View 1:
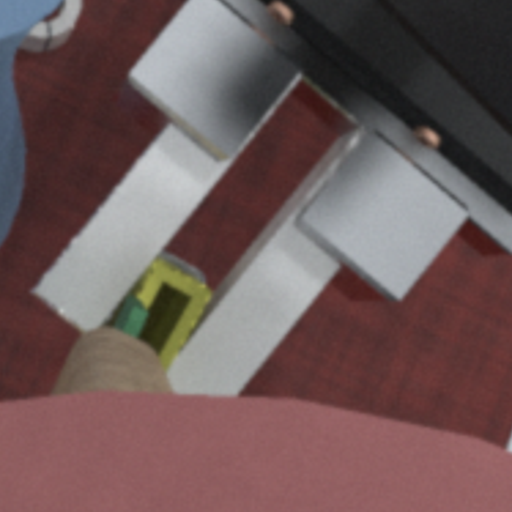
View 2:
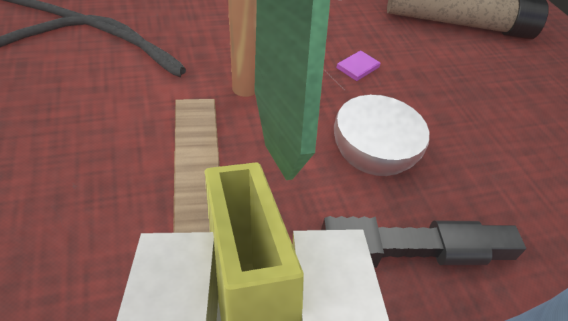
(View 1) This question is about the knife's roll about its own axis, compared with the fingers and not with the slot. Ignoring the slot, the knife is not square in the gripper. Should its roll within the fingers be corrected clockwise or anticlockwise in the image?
Anticlockwise

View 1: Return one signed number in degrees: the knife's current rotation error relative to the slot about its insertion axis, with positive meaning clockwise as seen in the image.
-4

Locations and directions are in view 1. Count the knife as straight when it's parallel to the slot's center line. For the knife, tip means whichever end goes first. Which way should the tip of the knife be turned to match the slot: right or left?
Left

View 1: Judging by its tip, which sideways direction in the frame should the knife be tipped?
Left

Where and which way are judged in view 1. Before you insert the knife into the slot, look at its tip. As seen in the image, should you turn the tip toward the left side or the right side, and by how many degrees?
The left side, 2 degrees

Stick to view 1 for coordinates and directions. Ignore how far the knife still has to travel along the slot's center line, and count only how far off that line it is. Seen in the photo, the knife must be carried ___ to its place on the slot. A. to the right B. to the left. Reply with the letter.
A

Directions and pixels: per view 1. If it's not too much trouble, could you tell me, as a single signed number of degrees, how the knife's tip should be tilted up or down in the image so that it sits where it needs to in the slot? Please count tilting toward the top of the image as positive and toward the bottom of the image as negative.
+2°

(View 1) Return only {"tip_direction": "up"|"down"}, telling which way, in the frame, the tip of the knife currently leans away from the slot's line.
{"tip_direction": "down"}

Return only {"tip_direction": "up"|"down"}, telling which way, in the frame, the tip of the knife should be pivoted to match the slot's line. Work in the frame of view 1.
{"tip_direction": "up"}

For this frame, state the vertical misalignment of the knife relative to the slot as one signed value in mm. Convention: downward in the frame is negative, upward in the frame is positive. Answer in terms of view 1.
+1.1 mm
